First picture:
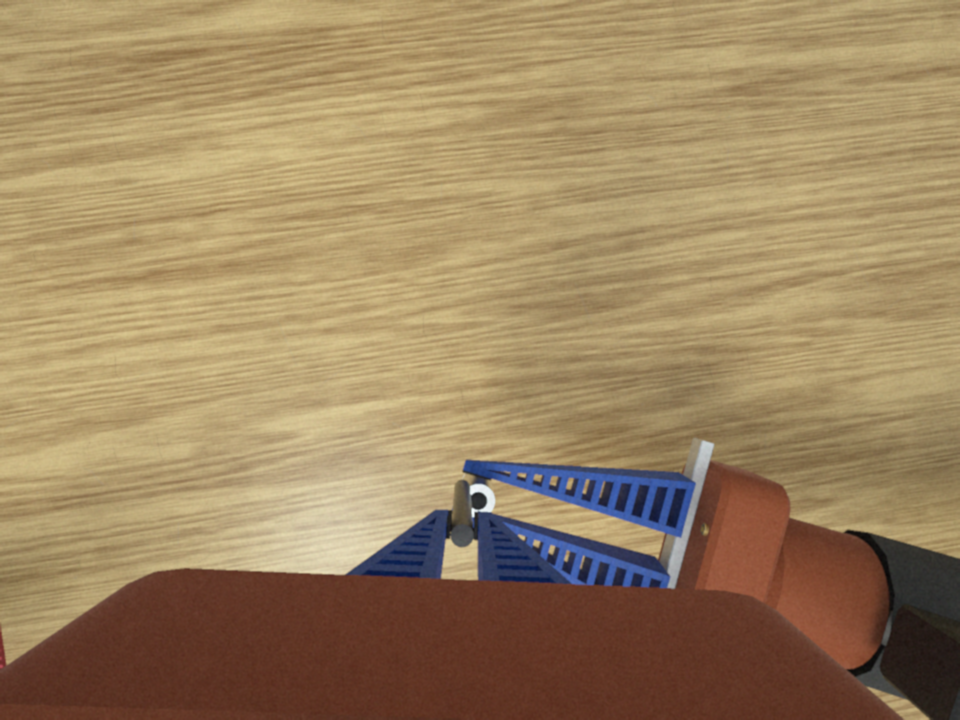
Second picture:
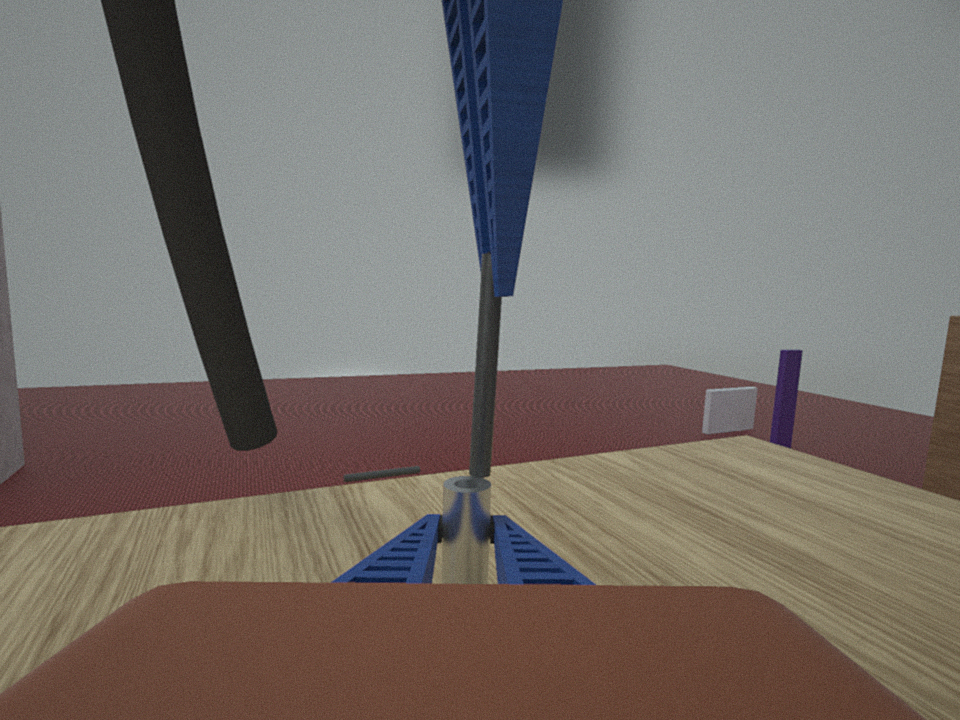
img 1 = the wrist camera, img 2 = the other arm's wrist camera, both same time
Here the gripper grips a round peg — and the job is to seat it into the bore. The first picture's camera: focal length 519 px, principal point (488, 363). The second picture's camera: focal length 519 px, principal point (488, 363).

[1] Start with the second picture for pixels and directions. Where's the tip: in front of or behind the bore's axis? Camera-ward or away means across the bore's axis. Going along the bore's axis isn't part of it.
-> behind

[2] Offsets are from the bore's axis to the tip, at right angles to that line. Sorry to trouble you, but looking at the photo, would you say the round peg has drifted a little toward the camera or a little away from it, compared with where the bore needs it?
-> away

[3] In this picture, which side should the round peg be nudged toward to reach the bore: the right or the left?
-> It should be nudged toward the left.

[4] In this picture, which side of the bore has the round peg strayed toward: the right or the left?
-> It has strayed toward the right.

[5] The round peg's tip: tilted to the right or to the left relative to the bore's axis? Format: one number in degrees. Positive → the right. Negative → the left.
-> -2
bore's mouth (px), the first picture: (478, 500)
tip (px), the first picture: (462, 487)
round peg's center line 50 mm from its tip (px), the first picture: (462, 517)
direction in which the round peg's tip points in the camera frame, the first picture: [-0.05, 0.03, 1.00]
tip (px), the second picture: (479, 474)
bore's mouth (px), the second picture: (467, 483)
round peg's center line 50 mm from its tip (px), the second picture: (489, 323)
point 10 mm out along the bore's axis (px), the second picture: (468, 452)
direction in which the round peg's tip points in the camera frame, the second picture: [-0.06, 0.99, 0.12]
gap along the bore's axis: 0.3 mm
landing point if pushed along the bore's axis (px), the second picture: (479, 474)
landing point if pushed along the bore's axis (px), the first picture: (462, 487)
